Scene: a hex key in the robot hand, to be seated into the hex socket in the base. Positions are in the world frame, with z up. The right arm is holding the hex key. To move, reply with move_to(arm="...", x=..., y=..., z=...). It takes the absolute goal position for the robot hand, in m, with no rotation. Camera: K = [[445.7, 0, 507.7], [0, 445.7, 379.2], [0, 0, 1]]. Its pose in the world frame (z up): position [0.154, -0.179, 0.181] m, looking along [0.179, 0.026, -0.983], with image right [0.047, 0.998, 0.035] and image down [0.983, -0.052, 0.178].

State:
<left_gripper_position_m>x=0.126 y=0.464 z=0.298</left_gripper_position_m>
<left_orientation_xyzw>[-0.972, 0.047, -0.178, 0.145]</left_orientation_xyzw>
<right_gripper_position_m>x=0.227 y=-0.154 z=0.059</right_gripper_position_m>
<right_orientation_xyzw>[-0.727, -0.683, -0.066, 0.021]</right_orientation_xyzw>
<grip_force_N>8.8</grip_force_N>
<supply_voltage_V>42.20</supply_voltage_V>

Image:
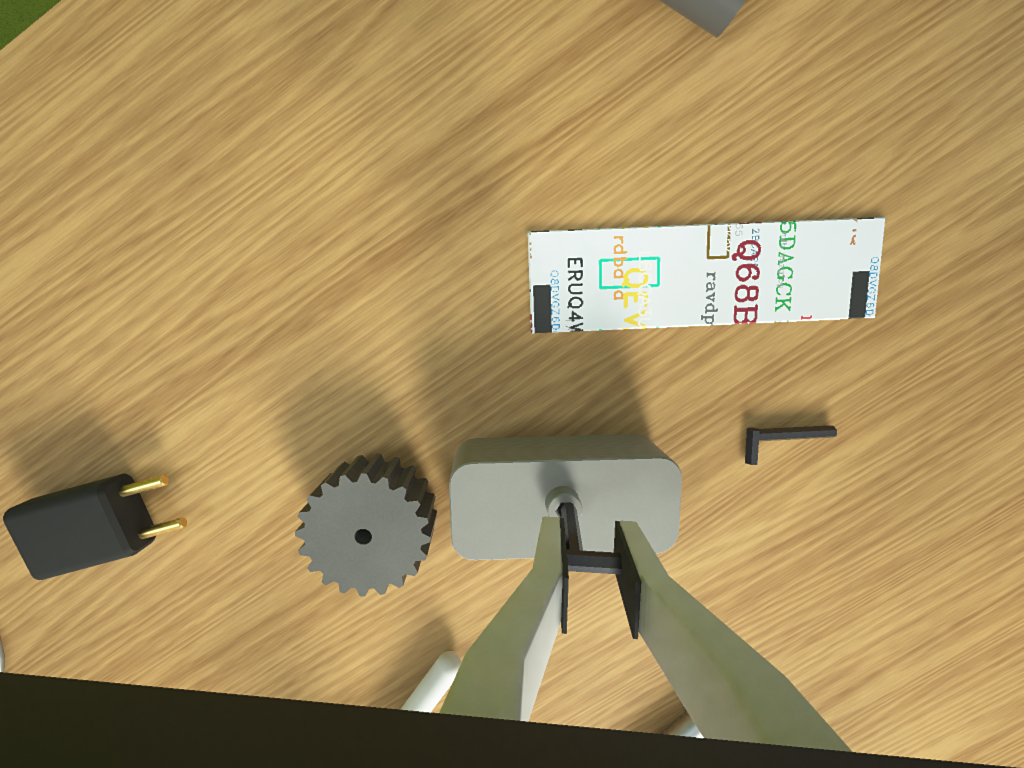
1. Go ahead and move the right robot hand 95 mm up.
move_to(arm="right", x=0.227, y=-0.154, z=0.154)

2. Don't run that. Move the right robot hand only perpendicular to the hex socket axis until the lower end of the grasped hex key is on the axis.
move_to(arm="right", x=0.228, y=-0.155, z=0.059)
